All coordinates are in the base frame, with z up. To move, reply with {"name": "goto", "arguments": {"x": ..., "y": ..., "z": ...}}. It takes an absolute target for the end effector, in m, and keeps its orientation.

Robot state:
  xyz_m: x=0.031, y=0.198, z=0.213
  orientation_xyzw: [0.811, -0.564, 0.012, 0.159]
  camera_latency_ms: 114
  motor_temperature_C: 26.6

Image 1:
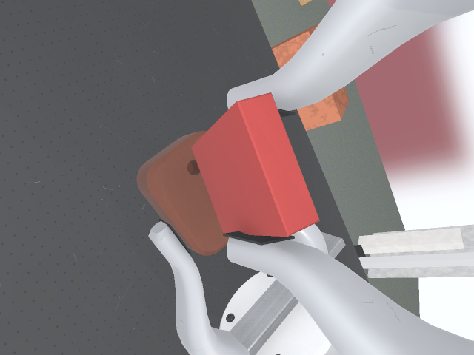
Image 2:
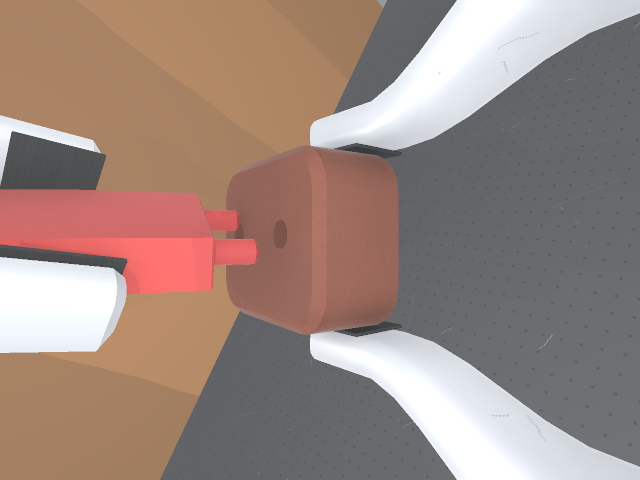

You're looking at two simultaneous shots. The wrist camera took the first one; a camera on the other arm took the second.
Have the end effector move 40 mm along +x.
{"name": "goto", "arguments": {"x": 0.071, "y": 0.198, "z": 0.213}}
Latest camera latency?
114 ms
